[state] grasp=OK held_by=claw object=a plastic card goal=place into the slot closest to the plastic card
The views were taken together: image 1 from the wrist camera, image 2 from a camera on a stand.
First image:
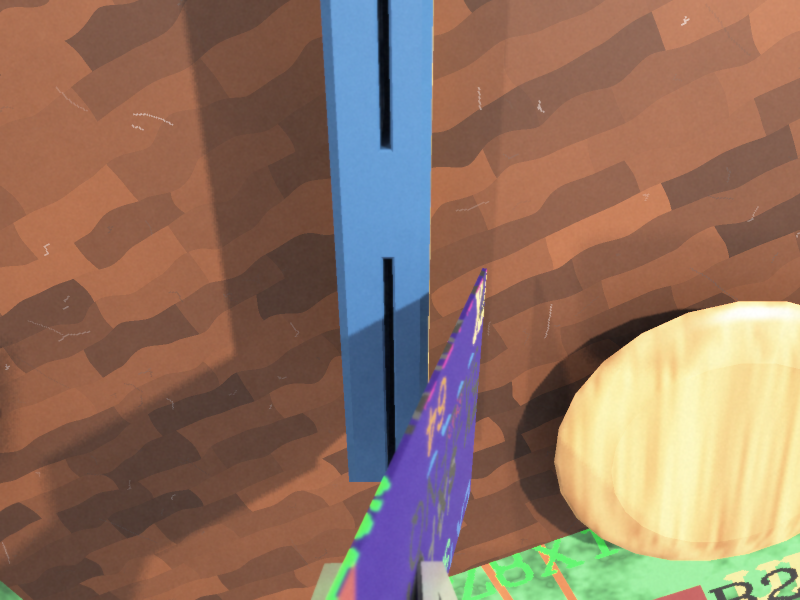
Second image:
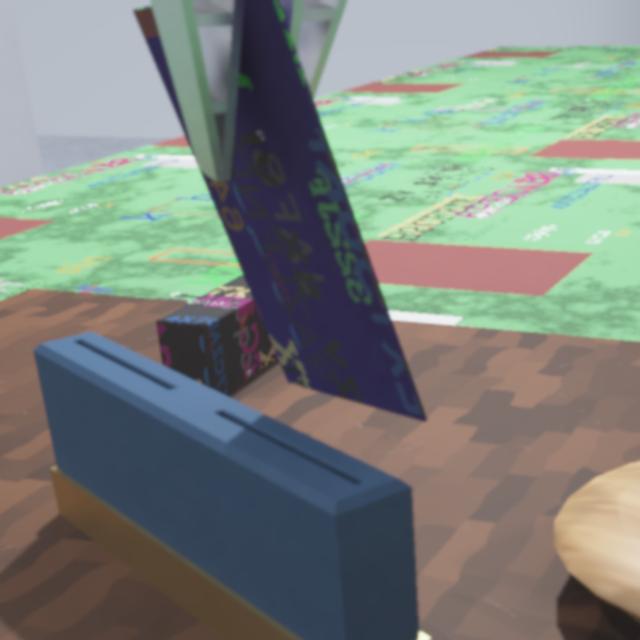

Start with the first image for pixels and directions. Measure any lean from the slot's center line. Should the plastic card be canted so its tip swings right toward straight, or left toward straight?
Left

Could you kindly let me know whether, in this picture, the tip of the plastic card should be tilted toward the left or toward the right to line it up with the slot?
The tip should be tilted toward the left.

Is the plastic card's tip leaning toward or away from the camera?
It's leaning away from the camera.

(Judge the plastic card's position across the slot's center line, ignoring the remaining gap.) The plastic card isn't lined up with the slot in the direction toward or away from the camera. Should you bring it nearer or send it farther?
Nearer

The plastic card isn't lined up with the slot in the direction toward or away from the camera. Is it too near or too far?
Too far

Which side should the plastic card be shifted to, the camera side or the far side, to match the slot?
The camera side, 1.6 mm.

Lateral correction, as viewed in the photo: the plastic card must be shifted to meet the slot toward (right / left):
Left
